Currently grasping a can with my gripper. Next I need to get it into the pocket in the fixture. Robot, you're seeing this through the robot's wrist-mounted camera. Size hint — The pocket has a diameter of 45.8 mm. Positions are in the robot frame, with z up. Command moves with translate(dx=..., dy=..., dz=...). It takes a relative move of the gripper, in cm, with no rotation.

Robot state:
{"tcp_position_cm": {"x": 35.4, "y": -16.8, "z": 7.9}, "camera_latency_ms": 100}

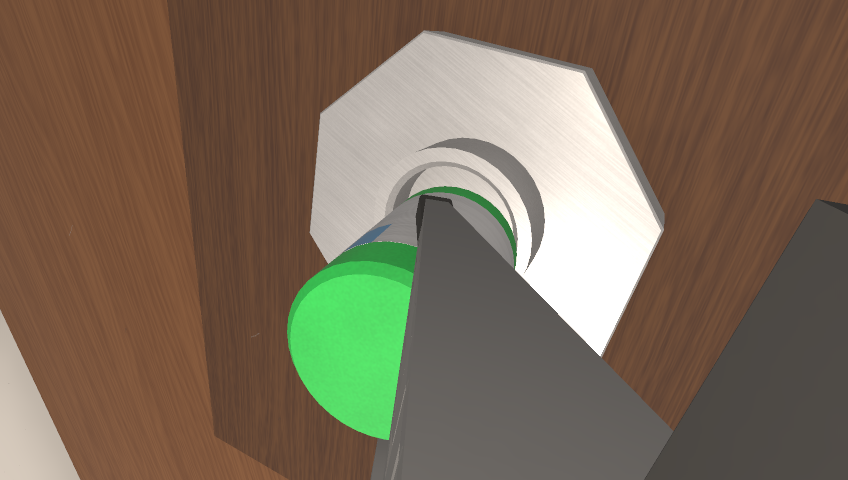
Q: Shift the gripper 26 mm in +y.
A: translate(dx=0.0, dy=2.6, dz=0.0)

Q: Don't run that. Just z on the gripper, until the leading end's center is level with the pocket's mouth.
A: translate(dx=0.0, dy=0.0, dz=-0.5)
